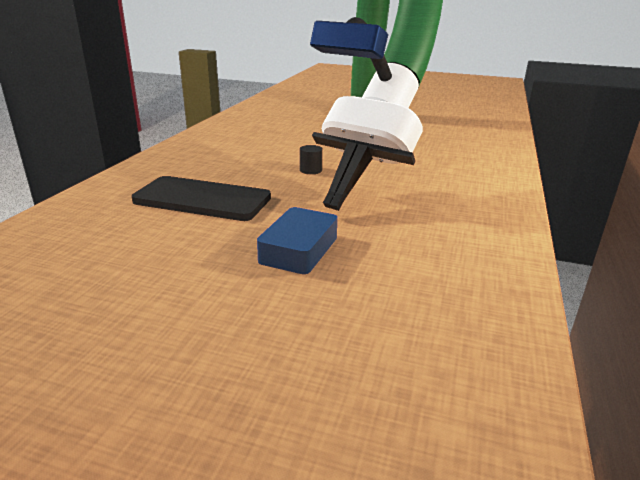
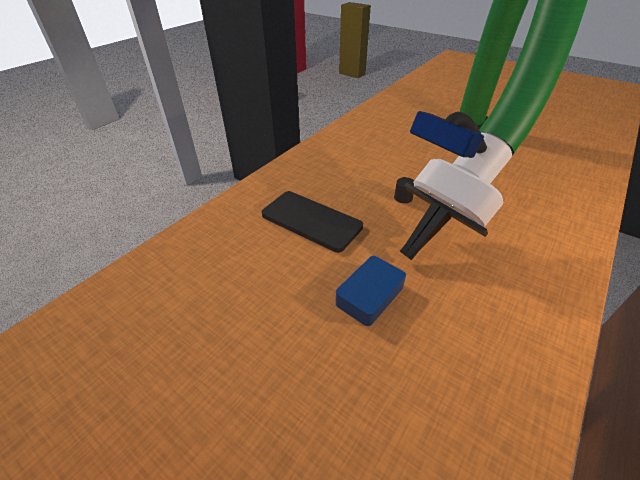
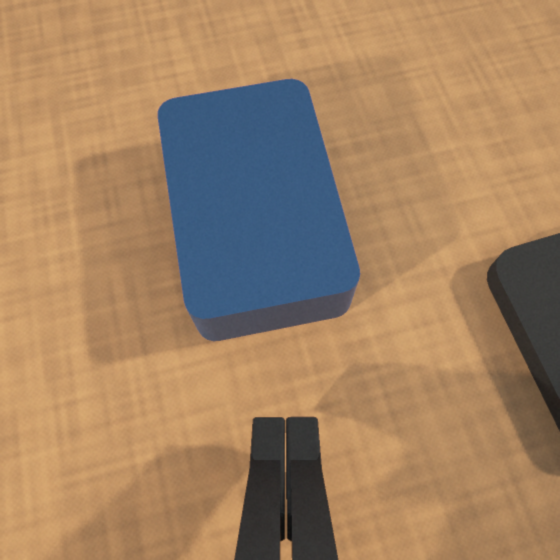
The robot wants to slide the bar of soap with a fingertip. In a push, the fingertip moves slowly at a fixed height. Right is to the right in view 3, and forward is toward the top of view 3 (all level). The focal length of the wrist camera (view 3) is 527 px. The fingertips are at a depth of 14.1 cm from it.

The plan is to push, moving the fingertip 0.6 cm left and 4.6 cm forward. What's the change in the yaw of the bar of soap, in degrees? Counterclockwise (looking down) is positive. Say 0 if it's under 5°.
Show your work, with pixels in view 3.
The push goes from [285, 429] to [265, 271].
In view 3, it goes mostly up.
The center of mass is at [253, 206]. Projected to the push's height, it's at [253, 201].
The push's line passes through the center of mass.
Pushing up, through the center of mass, slides it with almost no turn.
Answer: 0

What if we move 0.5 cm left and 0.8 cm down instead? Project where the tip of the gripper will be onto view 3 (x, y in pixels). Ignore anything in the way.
[265, 432]

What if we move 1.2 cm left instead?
[241, 429]

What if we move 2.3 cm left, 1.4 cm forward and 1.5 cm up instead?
[192, 365]

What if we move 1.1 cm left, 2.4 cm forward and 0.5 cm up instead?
[246, 337]

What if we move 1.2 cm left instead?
[239, 429]
